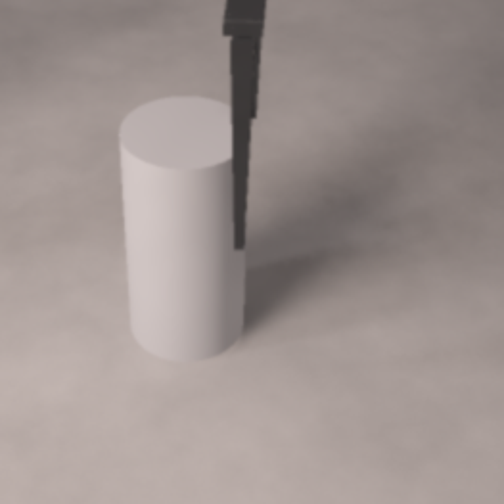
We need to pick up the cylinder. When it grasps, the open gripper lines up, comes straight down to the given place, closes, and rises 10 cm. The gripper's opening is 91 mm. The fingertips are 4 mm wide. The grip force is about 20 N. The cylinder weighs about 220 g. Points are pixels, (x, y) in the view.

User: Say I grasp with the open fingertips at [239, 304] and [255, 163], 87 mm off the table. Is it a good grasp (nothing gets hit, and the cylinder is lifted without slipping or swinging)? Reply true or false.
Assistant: false
